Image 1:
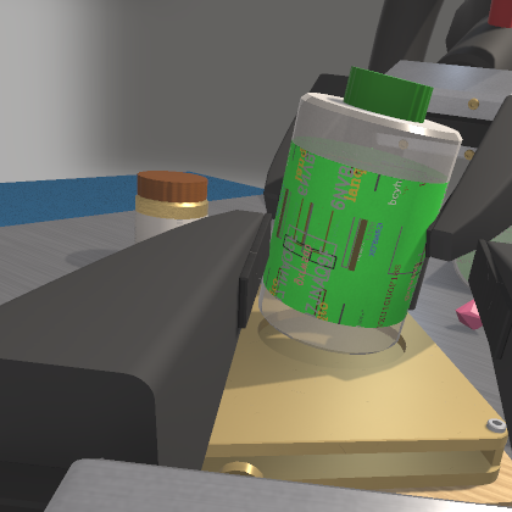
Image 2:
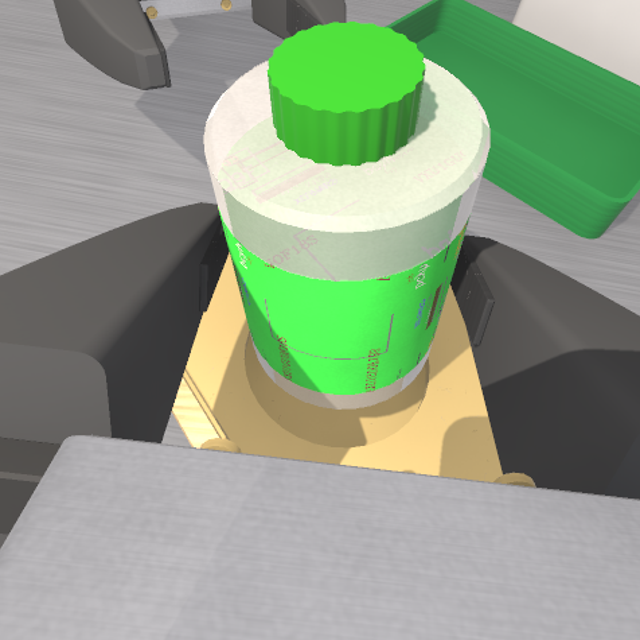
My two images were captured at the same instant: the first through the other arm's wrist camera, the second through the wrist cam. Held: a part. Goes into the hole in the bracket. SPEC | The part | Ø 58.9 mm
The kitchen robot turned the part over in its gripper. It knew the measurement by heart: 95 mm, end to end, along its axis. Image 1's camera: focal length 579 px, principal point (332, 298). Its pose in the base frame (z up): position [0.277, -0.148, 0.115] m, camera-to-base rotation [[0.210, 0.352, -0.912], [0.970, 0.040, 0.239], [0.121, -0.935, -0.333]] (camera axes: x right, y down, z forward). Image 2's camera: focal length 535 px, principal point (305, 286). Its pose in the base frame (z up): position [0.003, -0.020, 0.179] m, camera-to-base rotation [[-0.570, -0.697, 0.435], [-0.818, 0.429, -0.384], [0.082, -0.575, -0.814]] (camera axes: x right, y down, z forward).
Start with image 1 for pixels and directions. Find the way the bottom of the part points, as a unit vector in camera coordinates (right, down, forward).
[-0.23, 0.90, 0.38]

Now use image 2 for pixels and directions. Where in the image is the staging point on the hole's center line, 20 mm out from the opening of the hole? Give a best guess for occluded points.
(346, 325)

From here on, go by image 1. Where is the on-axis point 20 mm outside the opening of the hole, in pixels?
(338, 290)

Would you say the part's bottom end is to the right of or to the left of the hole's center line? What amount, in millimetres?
Left, 2 mm

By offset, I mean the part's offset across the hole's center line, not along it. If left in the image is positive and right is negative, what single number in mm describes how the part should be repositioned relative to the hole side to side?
-2 mm

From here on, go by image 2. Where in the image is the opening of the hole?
(337, 355)

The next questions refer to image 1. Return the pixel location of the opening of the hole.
(332, 334)

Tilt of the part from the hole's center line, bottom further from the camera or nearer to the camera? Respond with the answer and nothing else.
Further

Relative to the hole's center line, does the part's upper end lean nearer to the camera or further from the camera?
Nearer

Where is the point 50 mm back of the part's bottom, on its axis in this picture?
(359, 202)

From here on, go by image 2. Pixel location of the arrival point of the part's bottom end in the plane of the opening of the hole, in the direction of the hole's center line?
(337, 340)

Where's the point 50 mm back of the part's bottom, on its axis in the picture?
(342, 225)

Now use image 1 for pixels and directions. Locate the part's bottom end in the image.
(328, 319)

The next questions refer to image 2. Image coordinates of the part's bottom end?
(341, 327)

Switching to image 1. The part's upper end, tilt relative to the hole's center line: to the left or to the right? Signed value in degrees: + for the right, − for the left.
6.8

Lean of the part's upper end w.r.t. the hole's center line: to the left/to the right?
Right

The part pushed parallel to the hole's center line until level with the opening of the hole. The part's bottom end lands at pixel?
(326, 339)

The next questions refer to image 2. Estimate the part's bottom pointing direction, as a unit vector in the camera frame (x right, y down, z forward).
[0.05, 0.58, 0.81]

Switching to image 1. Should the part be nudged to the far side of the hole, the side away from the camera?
Yes

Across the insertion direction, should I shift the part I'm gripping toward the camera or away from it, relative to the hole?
I should shift it away from the camera.

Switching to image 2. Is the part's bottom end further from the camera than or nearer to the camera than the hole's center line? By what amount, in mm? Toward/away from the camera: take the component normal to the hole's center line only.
Further, 6 mm
